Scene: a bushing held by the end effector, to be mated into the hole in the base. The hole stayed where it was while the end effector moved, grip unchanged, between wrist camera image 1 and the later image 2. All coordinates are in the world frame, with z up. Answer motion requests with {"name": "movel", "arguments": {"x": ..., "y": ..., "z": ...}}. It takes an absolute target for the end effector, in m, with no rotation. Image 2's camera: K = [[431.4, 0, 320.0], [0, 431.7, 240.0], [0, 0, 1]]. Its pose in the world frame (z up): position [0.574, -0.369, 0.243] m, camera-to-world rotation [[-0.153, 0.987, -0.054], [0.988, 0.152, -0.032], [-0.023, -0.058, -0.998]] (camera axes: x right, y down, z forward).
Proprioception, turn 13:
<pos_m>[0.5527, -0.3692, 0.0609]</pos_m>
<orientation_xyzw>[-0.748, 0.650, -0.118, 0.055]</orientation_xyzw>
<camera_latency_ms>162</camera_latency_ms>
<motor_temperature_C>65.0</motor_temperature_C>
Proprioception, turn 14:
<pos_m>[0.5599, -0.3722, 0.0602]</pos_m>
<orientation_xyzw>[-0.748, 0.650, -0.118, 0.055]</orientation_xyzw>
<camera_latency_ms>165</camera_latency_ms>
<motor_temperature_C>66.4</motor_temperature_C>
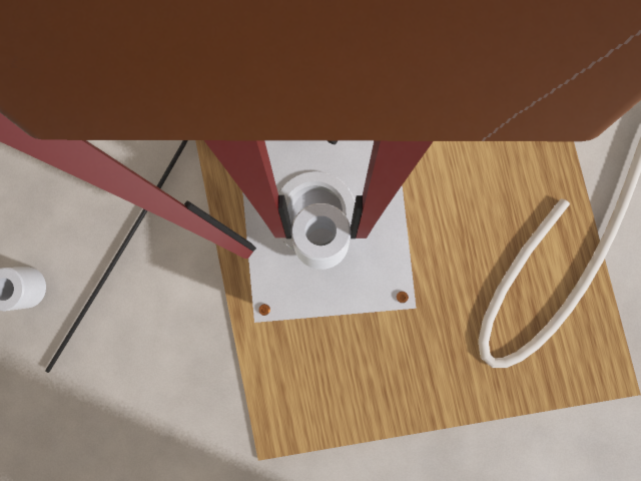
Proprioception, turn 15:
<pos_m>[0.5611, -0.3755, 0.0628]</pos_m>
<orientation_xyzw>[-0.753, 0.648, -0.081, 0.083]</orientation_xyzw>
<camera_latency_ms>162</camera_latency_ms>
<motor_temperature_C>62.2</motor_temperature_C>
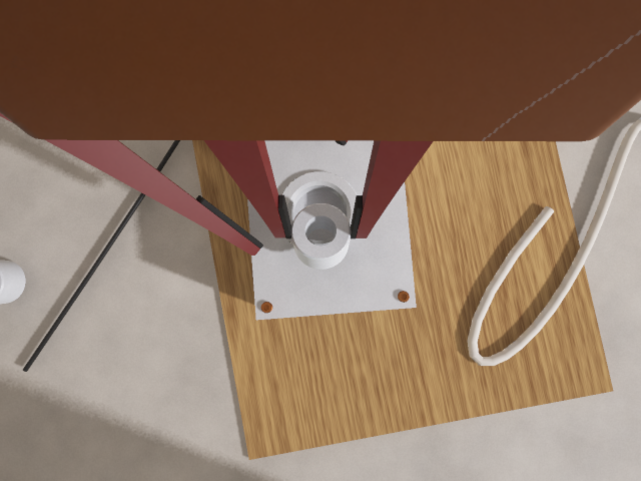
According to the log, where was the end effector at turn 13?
[0.5527, -0.3692, 0.0609]
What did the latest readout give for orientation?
[-0.753, 0.648, -0.081, 0.083]
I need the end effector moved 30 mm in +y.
{"name": "movel", "arguments": {"x": 0.5611, "y": -0.3455, "z": 0.0628}}
